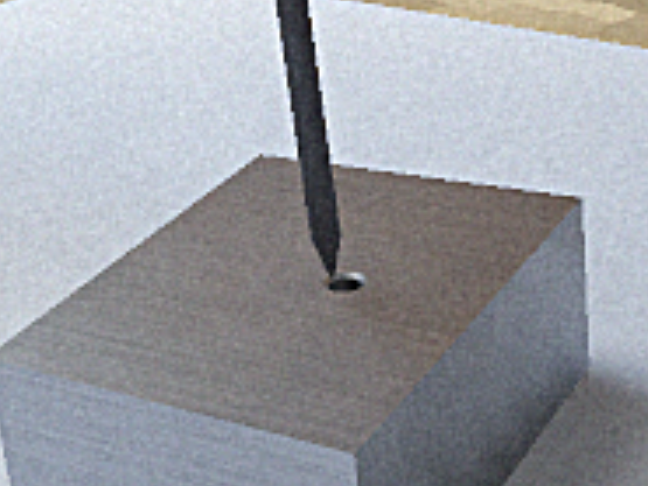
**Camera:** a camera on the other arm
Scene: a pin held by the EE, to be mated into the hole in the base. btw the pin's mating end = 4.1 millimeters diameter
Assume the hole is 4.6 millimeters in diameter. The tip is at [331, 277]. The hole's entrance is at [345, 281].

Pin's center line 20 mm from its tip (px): [311, 139]
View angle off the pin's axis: 64°
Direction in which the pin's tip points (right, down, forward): [0.17, 0.94, 0.31]
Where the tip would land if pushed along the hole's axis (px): [333, 295]
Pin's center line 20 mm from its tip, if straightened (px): [317, 140]

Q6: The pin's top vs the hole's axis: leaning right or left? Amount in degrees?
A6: Left, 2°

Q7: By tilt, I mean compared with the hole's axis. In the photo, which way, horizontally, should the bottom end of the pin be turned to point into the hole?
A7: Left

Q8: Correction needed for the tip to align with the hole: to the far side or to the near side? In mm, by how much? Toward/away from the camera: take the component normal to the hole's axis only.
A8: Far side, 3.6 mm

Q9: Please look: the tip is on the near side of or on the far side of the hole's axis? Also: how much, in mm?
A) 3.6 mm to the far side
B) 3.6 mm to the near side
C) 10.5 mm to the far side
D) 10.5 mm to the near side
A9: B

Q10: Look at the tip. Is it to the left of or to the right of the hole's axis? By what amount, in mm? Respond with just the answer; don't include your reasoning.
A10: Left, 1.7 mm

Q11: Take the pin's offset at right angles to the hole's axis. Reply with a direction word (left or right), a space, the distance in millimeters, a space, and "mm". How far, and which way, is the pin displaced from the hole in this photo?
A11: left 1.7 mm
